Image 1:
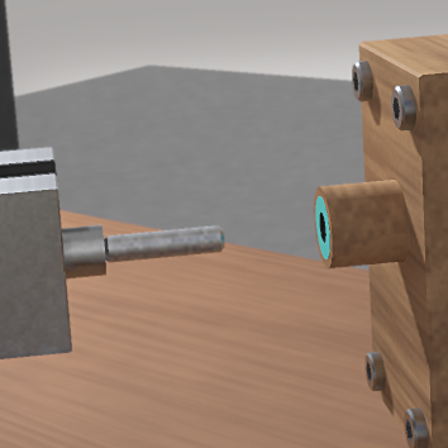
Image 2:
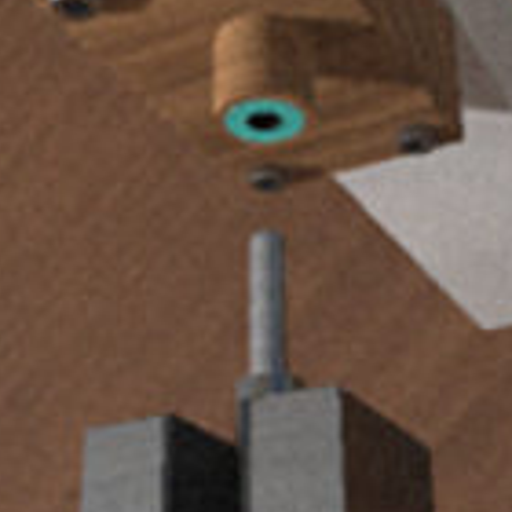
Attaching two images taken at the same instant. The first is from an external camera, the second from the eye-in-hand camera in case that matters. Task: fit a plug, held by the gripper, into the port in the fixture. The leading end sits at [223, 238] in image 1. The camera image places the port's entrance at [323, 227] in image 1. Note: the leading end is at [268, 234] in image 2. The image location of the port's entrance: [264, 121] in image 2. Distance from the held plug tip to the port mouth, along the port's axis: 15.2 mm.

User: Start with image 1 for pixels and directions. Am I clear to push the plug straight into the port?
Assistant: Yes. It's lined up and straight, so guide it straight in.
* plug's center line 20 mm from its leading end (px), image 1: [90, 251]
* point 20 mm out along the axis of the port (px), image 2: [266, 272]
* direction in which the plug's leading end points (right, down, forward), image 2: [-0.02, -0.88, 0.48]
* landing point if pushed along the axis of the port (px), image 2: [266, 121]
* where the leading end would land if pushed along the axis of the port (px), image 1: [323, 229]
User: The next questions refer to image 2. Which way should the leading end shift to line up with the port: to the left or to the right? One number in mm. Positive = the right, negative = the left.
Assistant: -0.3
